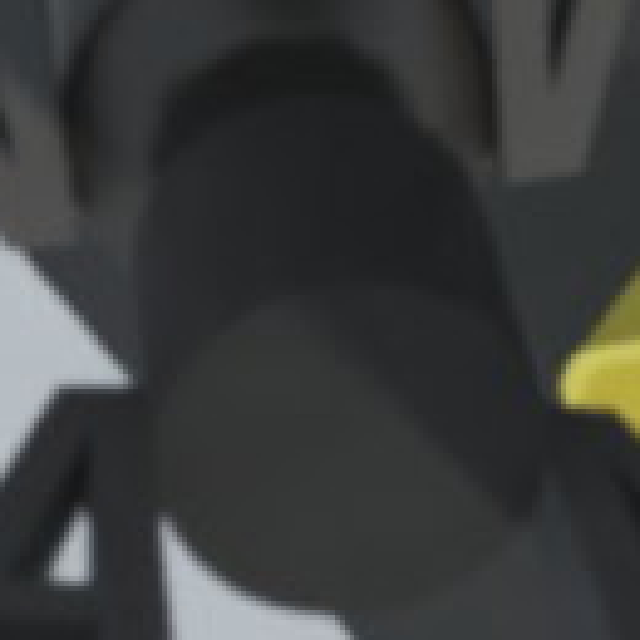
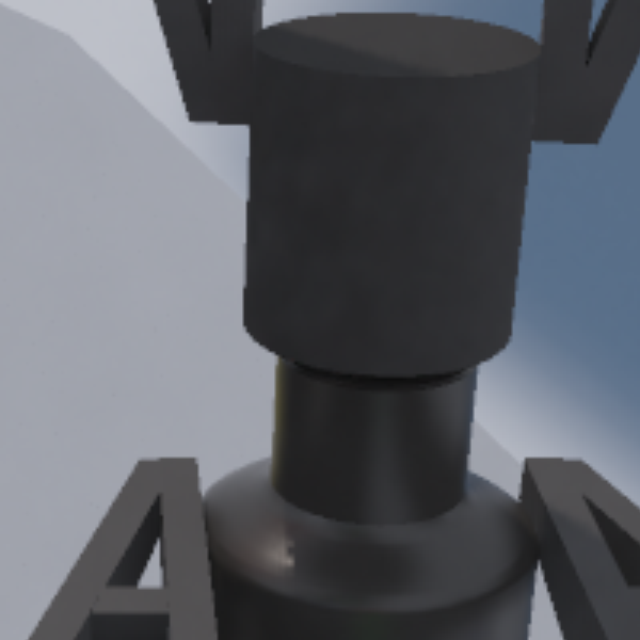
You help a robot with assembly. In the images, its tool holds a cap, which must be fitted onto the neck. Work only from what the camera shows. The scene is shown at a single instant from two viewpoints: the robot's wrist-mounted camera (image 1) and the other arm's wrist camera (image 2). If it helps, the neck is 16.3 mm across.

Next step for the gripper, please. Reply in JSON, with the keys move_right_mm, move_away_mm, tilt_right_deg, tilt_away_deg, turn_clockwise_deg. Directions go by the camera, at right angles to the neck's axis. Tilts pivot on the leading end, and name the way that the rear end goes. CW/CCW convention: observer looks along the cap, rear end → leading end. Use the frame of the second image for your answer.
{"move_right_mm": 0.3, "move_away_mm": 0.5, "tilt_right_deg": 0, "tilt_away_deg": 0, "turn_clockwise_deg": 0}

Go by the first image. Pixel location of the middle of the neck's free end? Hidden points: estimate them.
[300, 242]

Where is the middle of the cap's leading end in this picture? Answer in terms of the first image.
[308, 251]

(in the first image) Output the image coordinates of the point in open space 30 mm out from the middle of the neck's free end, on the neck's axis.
[354, 517]

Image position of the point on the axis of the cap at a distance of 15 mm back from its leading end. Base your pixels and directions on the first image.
[335, 379]

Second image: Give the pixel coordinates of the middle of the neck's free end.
[377, 348]

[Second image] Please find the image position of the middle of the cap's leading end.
[375, 327]

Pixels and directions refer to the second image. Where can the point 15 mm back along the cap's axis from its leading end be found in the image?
[388, 145]

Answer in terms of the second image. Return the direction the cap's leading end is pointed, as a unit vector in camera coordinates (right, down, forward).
[0.00, 0.90, 0.43]

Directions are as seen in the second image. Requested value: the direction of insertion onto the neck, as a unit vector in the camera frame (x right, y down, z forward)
[0.00, 0.90, 0.43]

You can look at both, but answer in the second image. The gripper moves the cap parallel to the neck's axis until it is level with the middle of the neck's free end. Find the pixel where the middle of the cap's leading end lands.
[373, 350]

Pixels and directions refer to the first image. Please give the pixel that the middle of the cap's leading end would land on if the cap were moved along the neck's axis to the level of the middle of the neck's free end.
[305, 235]
